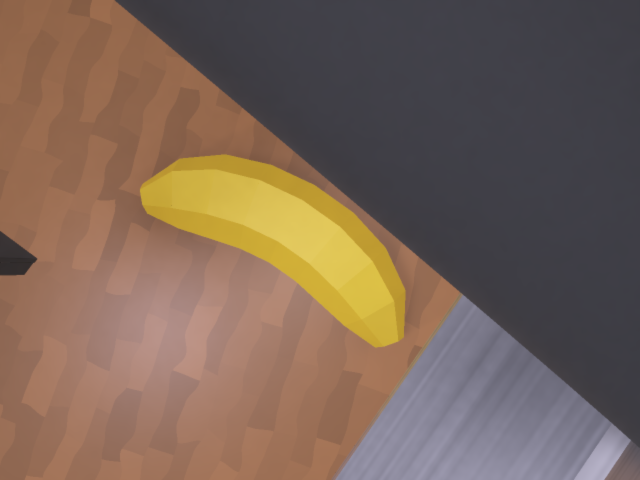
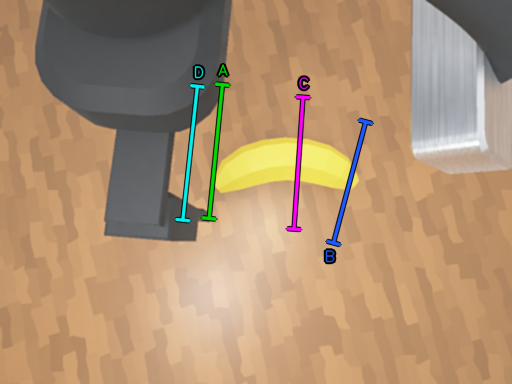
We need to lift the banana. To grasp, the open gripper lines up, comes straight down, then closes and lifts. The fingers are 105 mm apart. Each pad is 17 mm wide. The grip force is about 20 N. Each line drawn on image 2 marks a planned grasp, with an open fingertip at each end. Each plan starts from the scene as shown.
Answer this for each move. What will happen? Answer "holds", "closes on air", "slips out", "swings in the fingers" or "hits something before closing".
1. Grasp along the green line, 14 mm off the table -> slips out
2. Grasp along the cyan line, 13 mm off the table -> closes on air
